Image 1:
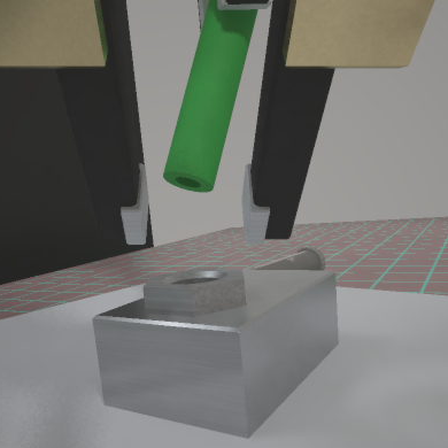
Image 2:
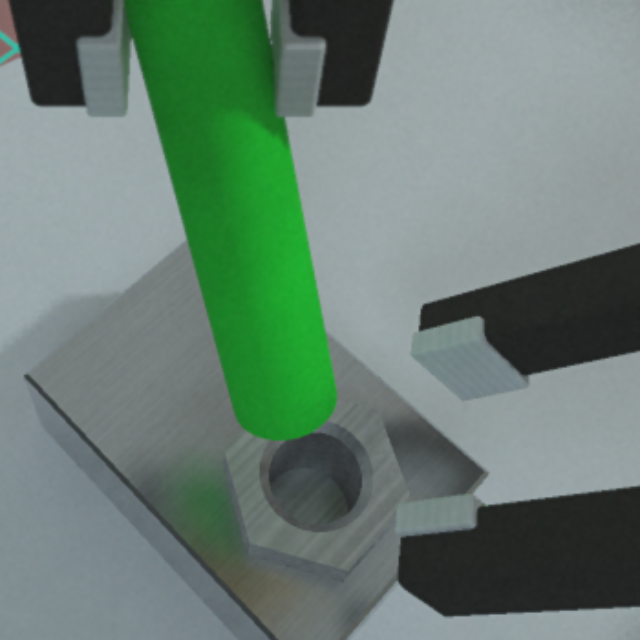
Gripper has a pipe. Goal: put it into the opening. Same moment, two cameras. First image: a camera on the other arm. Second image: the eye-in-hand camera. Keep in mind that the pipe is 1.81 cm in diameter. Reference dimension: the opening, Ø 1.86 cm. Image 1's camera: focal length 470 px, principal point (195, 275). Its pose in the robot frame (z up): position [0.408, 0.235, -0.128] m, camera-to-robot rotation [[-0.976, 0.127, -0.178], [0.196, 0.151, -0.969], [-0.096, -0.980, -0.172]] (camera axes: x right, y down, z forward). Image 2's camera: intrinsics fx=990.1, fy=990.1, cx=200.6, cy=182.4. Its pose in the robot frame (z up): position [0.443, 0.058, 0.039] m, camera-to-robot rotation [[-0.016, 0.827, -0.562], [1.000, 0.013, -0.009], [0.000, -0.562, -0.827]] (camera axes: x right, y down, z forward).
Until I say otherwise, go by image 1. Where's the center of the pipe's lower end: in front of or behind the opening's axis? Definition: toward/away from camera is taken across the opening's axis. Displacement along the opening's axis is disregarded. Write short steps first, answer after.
Image 1: lower end at (188, 182), opening at (194, 277)
Image 2: lower end at (284, 399), opening at (316, 473)
Let g be the gap along the axis, d the offset away from image 1's camera, and s the offset to the right in image 1
s ≈ 0.9 mm
In image 1 it looks 33.1 mm out along the axis: 0.98 g + 0.18 d = 33.1
In image 2 it looks -8.7 mm across the axis (right is positive): -0.99 d - 0.15 s = -8.7
Solving: g = 32.2 mm, d = 8.7 mm
=> Behind

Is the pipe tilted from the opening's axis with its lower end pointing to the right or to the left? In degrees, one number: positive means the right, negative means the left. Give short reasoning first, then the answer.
Lower end at (188, 182)
50 mm back along its center line: (221, 52)
If it were straight, that would be at (173, 28)
The difference has a component of 48.2 px to the right
At about 2.9 px/mm, that's 48.2 / 2.9 = 16.6 mm
Its upper end leans asin(16.6 / 50) = 19° that way, so its lower end points to the left
=> -19

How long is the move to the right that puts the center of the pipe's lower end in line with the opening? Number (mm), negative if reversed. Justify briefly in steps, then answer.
Lower end at (188, 182), opening at (194, 277)
Gap along the axis ≈ 32.0 mm
Pushed straight in, it lands at (196, 272)
Its miss has a component of 2.5 px to the right
Scale that way ≈ 2.85 px/mm
Offset = 2.5 / 2.85 = 0.9 mm
=> -0.9

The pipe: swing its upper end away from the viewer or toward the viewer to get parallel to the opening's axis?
Toward
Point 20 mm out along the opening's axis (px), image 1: (189, 218)
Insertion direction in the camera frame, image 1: [0.10, 0.98, 0.17]
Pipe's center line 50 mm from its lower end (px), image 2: (229, 158)
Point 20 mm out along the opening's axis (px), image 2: (326, 438)
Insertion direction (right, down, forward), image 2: [0.00, 0.56, 0.83]
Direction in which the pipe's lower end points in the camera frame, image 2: [0.21, 0.82, 0.53]
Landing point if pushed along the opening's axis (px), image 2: (273, 461)
